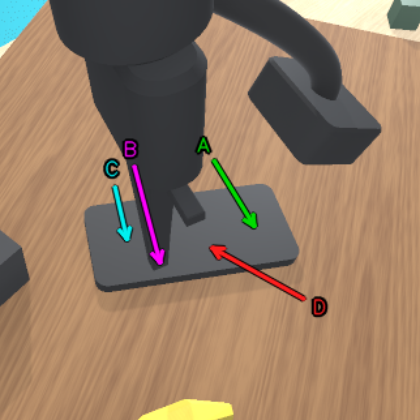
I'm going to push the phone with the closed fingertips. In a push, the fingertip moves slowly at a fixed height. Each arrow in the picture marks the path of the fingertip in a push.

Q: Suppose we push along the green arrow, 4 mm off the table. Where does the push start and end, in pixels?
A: From (214, 160) to (254, 226)

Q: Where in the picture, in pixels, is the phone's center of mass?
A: (188, 234)

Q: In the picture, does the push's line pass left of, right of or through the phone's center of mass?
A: Right of it

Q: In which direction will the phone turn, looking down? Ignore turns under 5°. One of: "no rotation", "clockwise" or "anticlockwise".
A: clockwise
